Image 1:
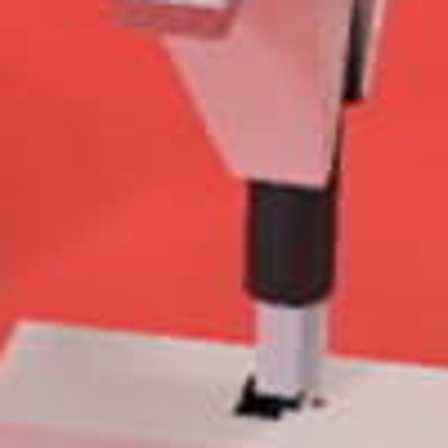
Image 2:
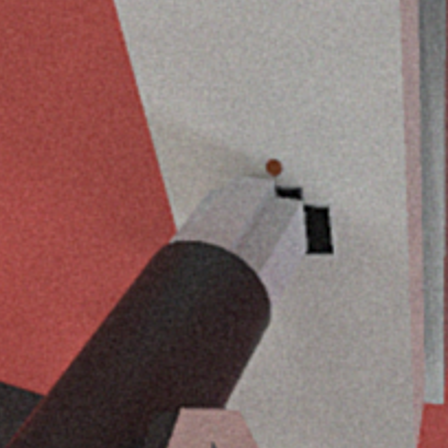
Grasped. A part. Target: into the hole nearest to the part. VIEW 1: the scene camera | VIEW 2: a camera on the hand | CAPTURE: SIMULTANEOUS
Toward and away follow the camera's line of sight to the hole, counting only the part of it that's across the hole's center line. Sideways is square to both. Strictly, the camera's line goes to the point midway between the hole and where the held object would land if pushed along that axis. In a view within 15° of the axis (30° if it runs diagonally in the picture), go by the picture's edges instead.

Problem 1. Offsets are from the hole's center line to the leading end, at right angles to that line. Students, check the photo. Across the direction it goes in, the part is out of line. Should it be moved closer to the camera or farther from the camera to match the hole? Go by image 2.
Farther
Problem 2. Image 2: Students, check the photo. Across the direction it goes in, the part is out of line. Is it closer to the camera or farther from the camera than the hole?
Closer
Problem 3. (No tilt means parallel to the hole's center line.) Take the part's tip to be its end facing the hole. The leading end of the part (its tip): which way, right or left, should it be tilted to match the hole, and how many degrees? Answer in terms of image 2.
Left, 6°
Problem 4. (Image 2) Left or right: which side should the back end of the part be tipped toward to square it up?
Right
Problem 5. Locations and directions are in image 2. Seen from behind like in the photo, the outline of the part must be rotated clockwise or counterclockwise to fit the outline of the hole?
counterclockwise
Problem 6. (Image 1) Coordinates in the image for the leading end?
(285, 380)
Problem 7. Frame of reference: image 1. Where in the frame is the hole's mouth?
(264, 397)
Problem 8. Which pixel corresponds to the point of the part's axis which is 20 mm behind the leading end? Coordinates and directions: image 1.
(290, 260)
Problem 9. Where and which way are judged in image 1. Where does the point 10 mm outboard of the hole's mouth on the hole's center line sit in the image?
(264, 341)
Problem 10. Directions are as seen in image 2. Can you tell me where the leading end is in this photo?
(259, 218)
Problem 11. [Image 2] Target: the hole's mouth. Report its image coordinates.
(284, 229)
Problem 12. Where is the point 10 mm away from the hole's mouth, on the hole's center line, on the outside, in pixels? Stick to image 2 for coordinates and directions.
(266, 277)
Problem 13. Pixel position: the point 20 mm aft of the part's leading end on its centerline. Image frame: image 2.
(193, 321)
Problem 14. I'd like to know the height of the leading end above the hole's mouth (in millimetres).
2
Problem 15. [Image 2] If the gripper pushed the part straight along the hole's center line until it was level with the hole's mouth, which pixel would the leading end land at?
(263, 209)
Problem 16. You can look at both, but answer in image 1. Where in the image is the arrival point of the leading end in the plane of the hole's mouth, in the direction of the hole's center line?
(285, 392)
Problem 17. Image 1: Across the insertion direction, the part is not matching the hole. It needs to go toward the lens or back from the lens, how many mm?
Toward the lens, 2 mm.
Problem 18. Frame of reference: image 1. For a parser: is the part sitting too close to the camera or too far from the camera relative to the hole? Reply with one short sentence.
It is too far from the camera.
